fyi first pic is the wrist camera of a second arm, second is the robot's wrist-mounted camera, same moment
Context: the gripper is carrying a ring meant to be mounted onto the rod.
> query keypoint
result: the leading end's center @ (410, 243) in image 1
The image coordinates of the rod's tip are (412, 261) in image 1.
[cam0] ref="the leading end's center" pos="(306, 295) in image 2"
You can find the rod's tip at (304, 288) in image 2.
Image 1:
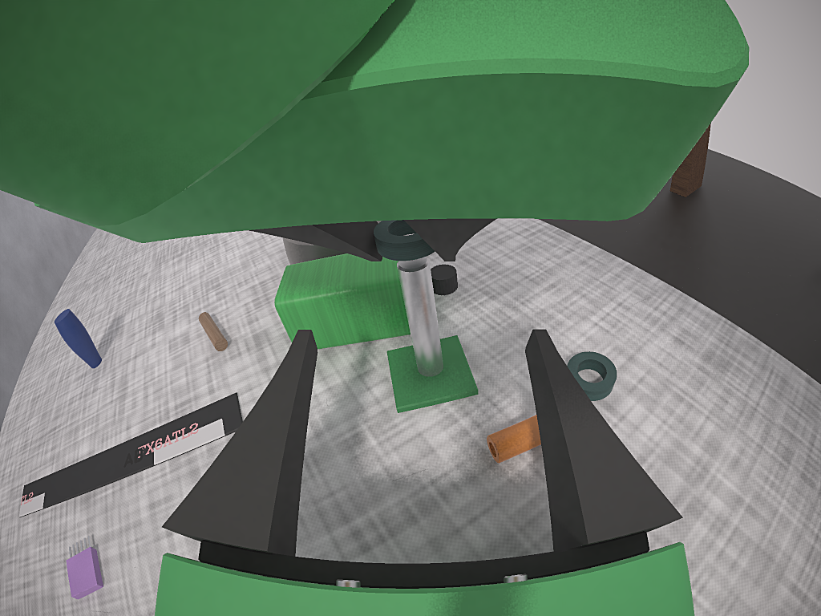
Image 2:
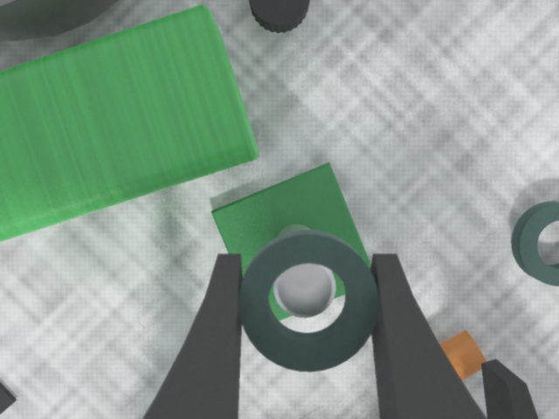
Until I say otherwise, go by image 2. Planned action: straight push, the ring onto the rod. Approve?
Yes. It's lined up and straight, so slide it straight on.
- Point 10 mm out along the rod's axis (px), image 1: (408, 237)
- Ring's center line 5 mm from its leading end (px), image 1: (408, 231)
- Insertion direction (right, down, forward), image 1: [0.15, 0.77, 0.62]
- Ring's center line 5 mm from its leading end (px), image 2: (308, 301)
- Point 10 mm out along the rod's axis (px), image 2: (307, 299)
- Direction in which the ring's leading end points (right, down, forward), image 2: [0.00, -0.09, 1.00]
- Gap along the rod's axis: 7.5 mm
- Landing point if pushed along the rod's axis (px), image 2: (305, 286)
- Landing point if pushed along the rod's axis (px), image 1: (413, 260)
